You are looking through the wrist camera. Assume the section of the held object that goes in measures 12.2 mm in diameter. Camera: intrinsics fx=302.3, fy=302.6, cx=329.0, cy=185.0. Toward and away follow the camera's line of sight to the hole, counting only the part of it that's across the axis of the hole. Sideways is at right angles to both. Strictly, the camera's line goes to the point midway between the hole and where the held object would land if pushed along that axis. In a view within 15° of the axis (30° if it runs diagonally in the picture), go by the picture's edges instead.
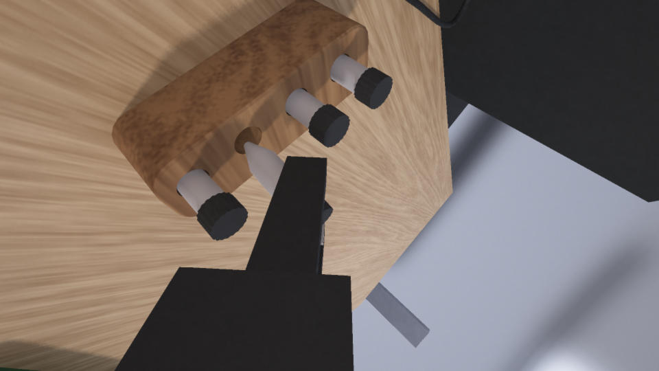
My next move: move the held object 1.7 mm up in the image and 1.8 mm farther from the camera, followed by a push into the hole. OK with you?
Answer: No. Swing the held object's rear end 5 degrees up in the image and 6 degrees closer to the camera, pivoting on its leading end. Then make that move, and guide it straight in.
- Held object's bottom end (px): [246, 144]
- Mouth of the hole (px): [248, 140]
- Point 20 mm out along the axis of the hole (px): [279, 168]
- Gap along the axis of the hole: 2.4 mm
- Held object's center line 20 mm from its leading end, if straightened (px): [278, 173]
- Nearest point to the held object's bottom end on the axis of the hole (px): [252, 143]
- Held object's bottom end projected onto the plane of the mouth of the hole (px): [243, 141]
